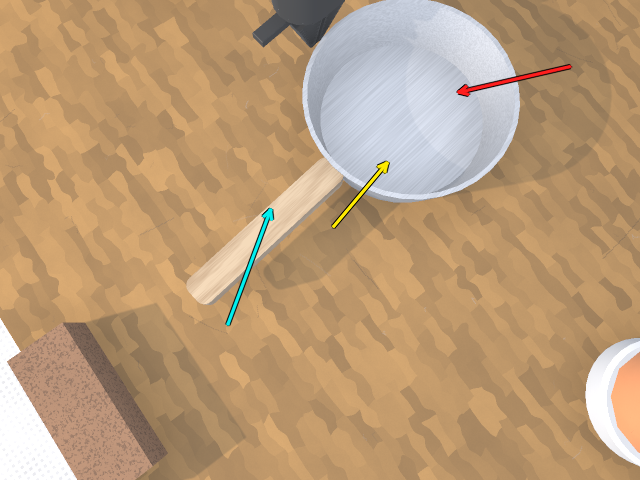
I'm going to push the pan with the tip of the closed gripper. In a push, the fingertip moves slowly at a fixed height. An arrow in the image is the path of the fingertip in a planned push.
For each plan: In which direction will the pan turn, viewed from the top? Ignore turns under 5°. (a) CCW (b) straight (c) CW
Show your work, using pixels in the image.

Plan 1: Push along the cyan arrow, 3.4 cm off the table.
Center of mass: (395, 120)
Path: (227, 324) to (270, 210)
Looking along the push, its line passes 6.4 cm left of the center of mass.
Pushing on the left turns it clockwise.
Answer: c
